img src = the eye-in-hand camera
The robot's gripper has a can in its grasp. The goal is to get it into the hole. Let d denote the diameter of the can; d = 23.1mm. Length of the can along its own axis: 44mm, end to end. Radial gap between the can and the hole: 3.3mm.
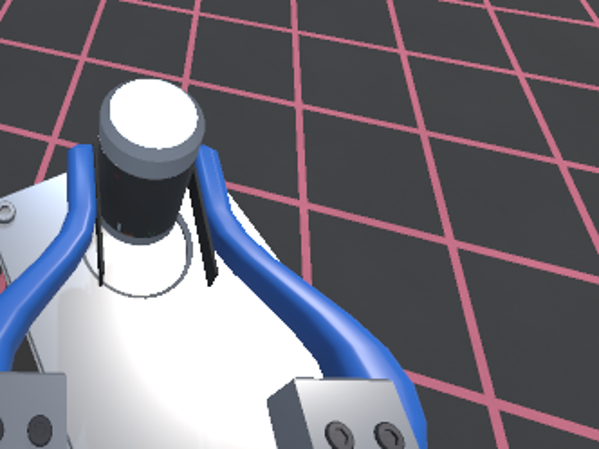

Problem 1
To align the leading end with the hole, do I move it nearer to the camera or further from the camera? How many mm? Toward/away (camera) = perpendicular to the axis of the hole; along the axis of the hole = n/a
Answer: 4.6 mm nearer
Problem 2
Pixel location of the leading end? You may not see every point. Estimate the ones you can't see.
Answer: (135, 208)
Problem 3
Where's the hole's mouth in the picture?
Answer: (135, 238)
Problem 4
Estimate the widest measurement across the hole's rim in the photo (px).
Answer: 110
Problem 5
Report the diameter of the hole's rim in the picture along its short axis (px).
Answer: 97
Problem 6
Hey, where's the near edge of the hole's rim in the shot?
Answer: (122, 289)
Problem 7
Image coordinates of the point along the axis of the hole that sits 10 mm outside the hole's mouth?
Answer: (139, 222)
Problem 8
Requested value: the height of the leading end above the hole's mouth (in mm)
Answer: 8.1
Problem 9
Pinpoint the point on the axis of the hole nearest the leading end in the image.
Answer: (138, 225)
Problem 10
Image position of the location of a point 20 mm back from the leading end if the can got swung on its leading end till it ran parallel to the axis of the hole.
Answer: (143, 170)
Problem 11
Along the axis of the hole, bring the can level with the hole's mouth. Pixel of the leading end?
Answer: (131, 221)
